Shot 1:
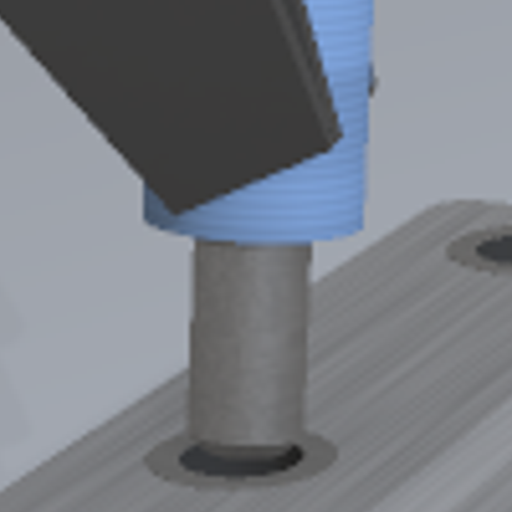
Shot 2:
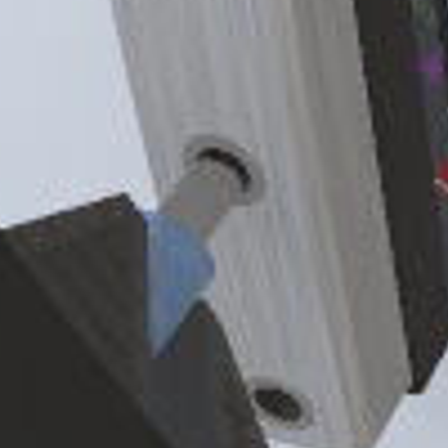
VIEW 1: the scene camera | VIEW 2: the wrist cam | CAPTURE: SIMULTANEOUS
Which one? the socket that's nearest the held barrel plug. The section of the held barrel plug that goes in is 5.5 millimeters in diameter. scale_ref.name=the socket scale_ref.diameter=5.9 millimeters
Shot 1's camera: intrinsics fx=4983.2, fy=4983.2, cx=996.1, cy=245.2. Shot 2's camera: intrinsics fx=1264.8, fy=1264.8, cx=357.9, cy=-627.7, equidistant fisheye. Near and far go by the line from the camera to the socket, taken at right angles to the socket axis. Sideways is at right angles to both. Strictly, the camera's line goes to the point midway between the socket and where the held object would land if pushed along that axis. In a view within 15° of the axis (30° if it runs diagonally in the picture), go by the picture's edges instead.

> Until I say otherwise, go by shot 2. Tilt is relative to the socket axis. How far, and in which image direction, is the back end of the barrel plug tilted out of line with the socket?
3° to the right
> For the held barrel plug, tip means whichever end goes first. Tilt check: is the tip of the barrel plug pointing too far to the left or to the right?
left
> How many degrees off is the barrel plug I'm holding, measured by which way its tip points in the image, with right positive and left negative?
-3°
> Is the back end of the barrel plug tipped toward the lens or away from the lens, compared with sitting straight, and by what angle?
Away from the lens, 6°
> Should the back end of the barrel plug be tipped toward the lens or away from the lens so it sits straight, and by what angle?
Toward the lens, 6°
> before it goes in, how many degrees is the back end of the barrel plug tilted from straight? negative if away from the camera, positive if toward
-6°
